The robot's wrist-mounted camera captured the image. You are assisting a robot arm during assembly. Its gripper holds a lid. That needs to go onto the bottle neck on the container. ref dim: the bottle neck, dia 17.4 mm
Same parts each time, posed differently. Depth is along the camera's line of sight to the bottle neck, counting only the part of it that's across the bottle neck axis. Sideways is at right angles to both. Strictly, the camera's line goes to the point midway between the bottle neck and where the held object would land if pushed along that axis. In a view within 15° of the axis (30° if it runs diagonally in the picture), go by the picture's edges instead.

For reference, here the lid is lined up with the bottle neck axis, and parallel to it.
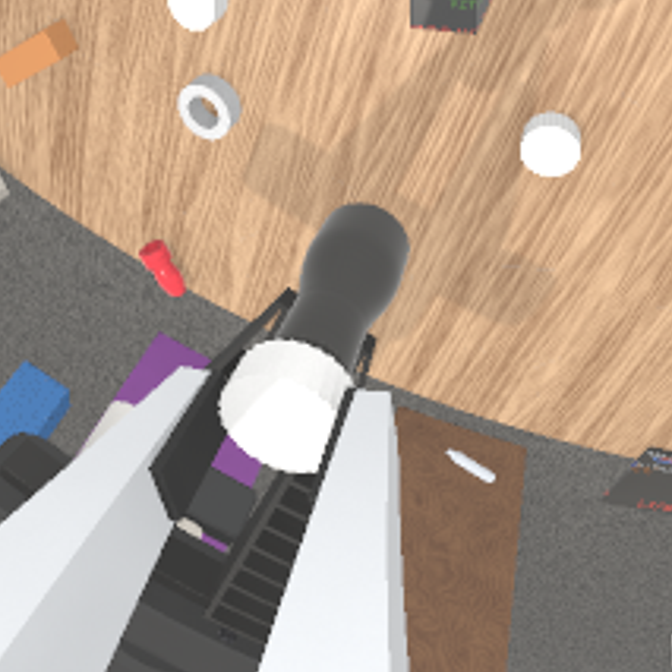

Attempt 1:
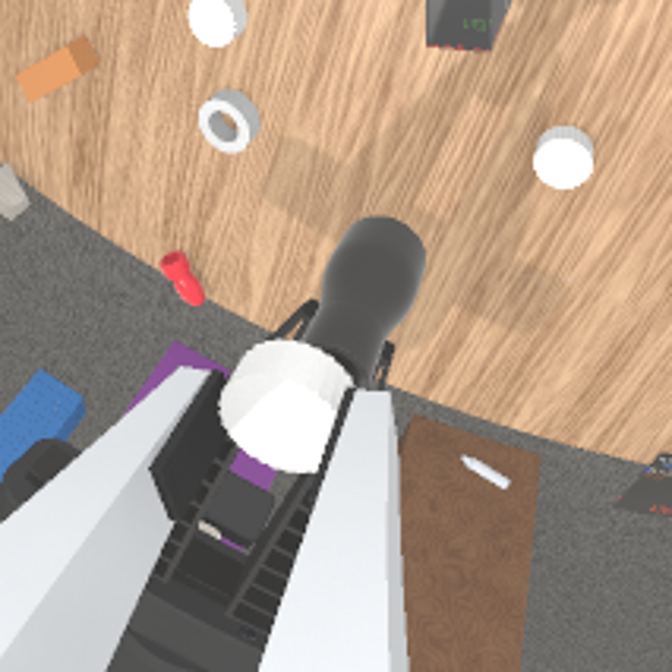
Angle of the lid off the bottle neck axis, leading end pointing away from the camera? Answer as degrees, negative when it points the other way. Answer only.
0
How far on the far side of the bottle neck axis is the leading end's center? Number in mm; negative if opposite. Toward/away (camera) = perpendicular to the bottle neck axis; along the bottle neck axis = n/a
-4.0
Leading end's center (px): (297, 389)

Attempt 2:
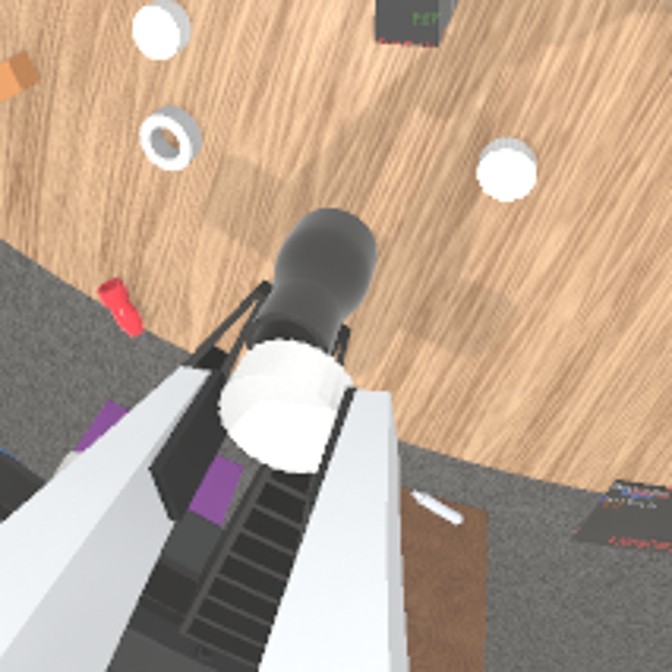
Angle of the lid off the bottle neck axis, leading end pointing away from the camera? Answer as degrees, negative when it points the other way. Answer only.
-7
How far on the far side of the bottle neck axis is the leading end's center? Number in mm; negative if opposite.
1.9
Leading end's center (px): (297, 389)

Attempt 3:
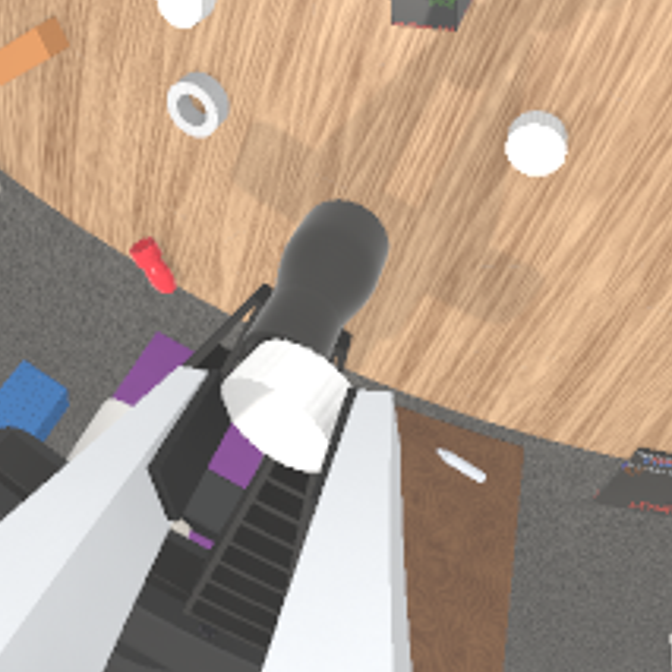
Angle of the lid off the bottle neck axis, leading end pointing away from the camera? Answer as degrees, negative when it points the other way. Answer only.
-16
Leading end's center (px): (307, 387)

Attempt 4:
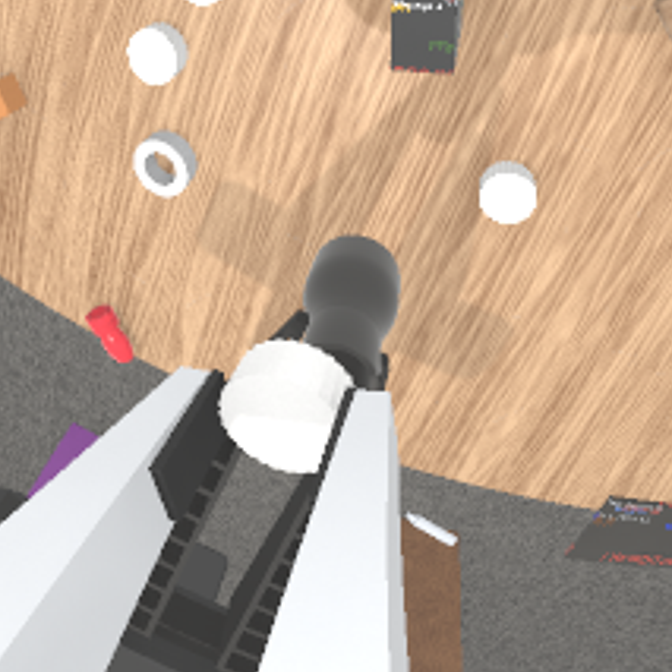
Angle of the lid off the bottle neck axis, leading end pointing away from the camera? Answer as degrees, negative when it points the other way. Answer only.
-10
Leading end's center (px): (297, 389)

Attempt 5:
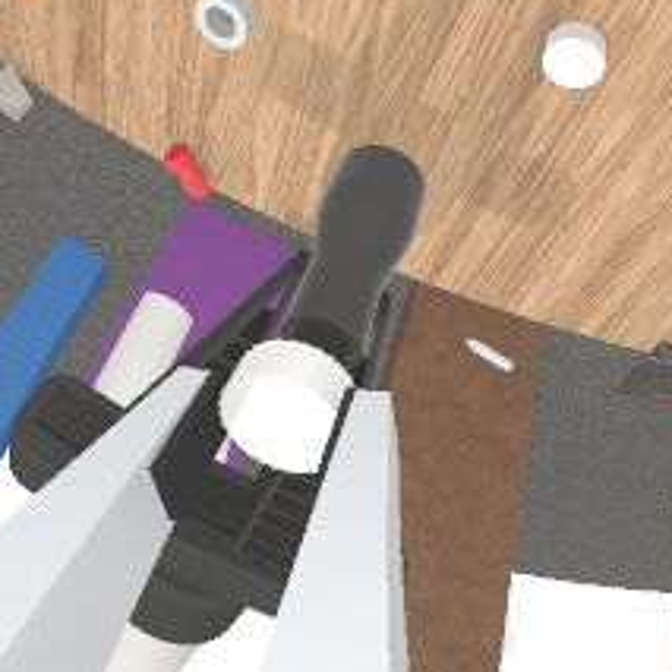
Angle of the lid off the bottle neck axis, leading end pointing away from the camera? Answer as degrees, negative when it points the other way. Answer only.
12
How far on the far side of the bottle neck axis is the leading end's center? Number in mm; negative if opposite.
2.5
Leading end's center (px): (297, 389)

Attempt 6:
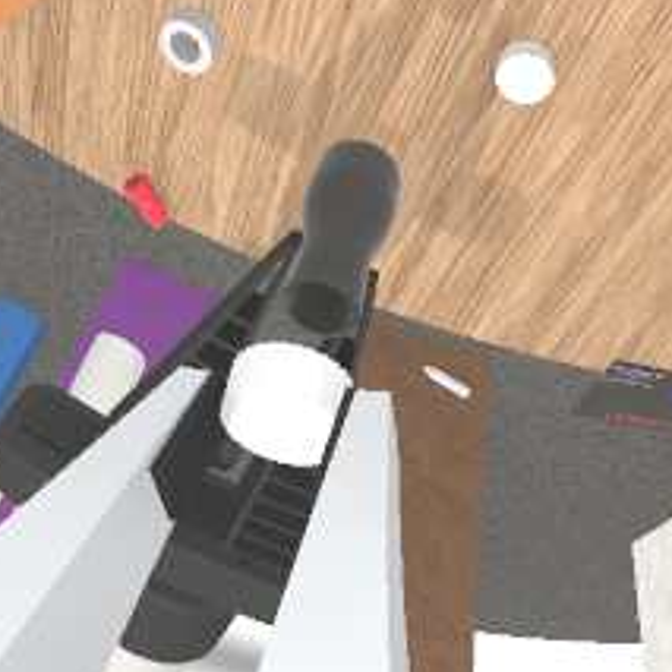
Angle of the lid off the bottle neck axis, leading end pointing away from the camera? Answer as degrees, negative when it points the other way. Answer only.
-6
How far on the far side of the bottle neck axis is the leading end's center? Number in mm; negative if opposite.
2.6
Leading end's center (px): (293, 382)

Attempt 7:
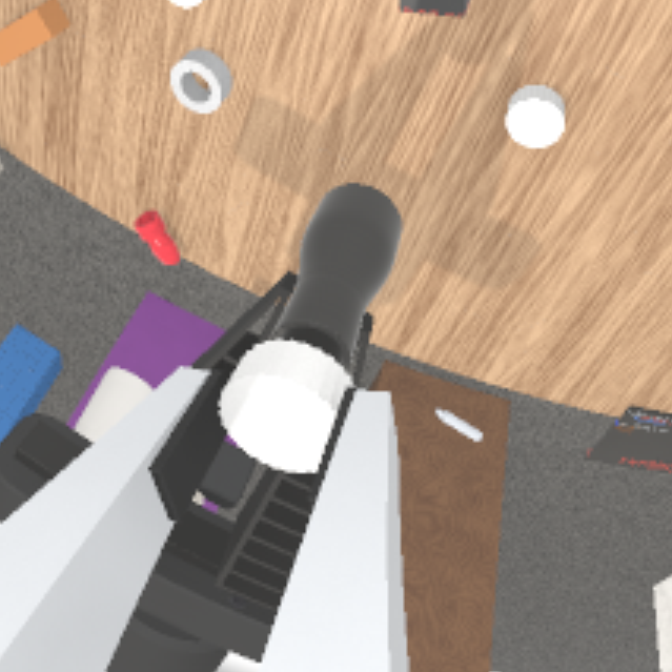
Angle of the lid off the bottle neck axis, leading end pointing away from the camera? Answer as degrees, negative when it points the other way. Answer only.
3
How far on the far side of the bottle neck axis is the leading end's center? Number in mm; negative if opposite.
-3.1
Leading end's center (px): (297, 389)
